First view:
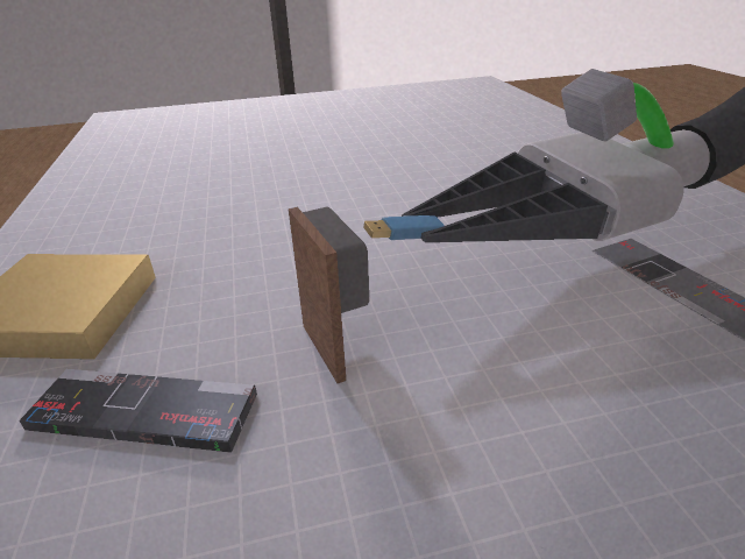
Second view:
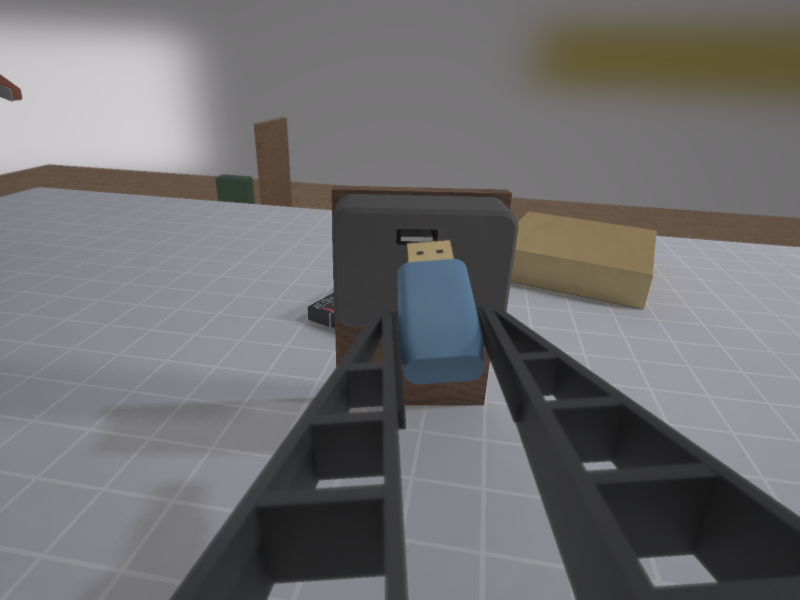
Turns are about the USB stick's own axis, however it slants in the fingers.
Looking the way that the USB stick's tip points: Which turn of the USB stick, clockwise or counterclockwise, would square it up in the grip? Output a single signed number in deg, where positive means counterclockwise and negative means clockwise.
-2
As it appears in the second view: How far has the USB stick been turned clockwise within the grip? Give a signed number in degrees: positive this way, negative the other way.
-2
